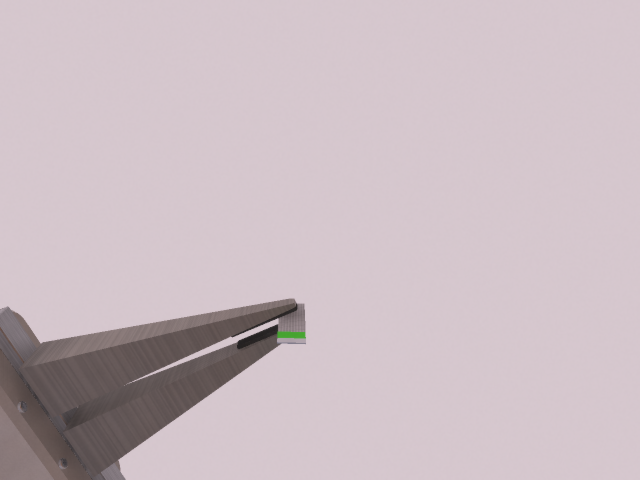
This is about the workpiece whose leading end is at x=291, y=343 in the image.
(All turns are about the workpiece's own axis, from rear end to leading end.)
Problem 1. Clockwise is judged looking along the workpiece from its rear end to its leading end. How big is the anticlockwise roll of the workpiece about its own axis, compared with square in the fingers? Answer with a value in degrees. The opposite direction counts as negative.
+27

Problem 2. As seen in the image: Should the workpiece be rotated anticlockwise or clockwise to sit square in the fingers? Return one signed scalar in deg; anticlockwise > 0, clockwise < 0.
+27

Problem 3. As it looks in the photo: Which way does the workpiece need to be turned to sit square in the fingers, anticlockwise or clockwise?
anticlockwise

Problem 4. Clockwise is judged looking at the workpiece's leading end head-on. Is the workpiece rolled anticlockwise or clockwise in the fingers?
clockwise
